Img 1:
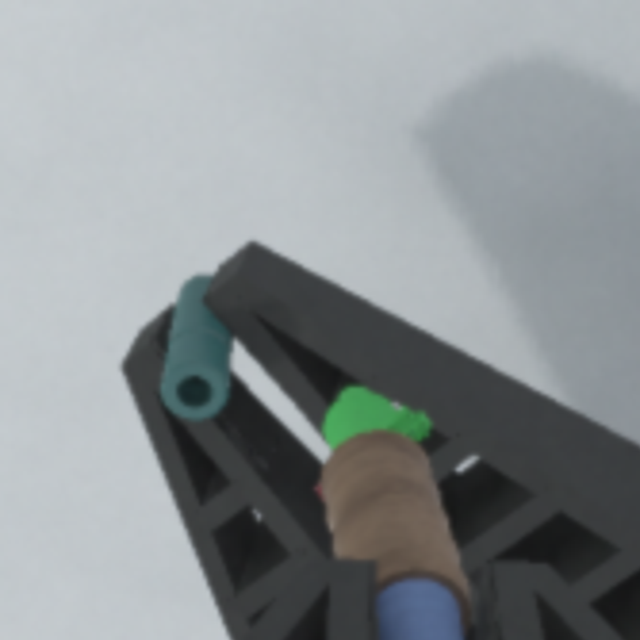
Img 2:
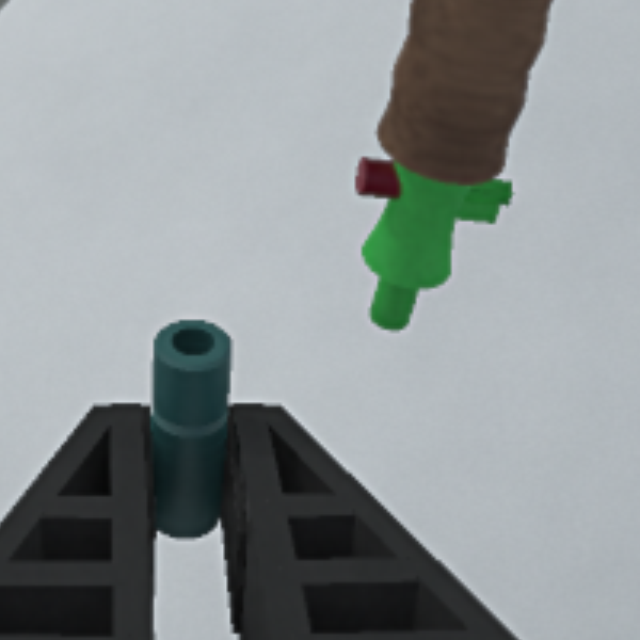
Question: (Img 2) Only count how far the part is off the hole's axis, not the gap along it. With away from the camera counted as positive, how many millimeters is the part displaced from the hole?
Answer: -5.8 mm

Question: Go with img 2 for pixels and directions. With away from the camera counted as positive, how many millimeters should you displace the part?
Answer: 5.8 mm

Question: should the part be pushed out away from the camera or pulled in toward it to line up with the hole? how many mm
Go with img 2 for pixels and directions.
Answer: pushed out away from the camera, 5.8 mm

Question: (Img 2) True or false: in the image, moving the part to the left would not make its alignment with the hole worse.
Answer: True

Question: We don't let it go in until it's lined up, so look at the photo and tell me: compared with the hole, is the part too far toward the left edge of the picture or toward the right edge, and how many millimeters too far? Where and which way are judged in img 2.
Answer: Toward the right edge, 17.1 mm

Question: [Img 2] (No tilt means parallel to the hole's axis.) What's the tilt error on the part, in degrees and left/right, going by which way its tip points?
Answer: 8° left

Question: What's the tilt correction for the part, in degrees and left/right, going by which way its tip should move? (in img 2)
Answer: 8° right
